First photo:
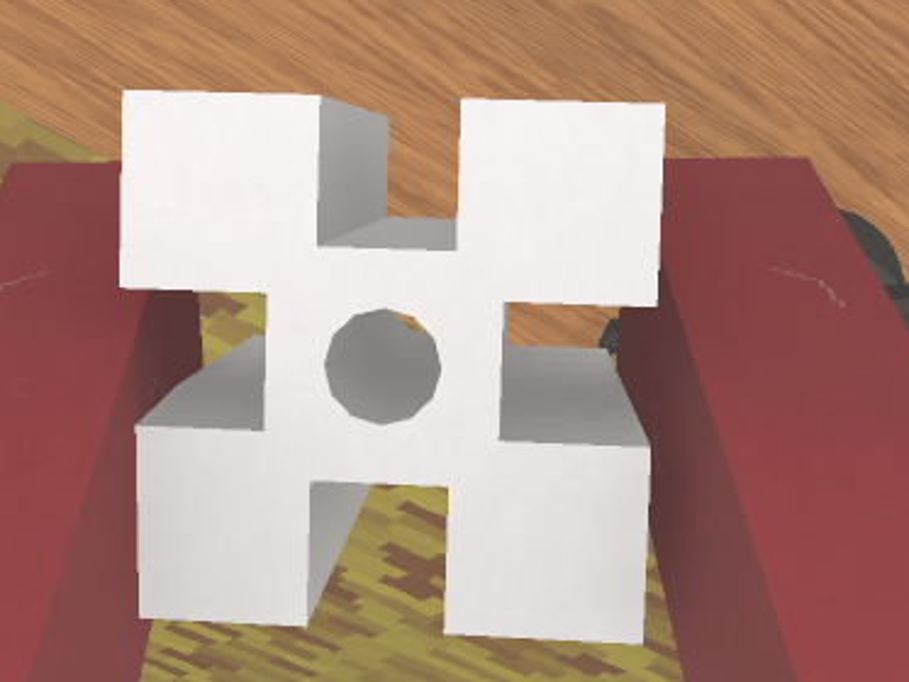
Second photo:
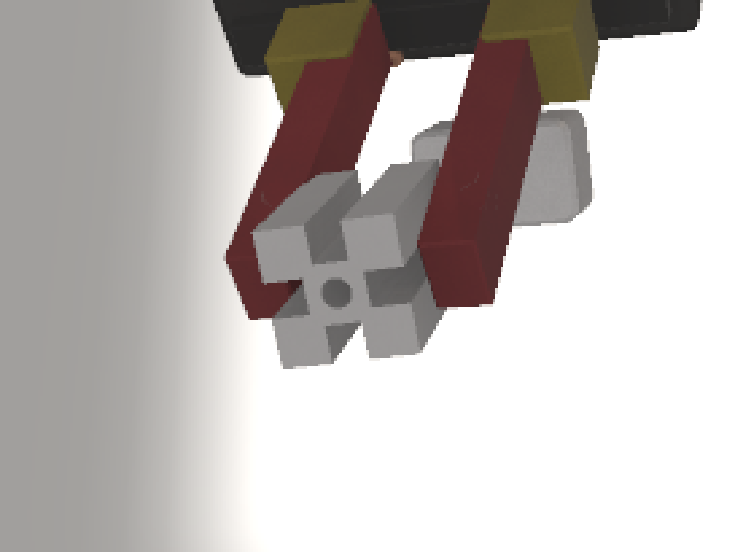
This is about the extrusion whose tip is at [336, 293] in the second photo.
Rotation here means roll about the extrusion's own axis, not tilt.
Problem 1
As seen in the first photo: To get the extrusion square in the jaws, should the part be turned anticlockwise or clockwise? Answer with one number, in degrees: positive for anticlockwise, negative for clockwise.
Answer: 2
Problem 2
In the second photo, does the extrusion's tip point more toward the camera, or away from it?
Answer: Toward
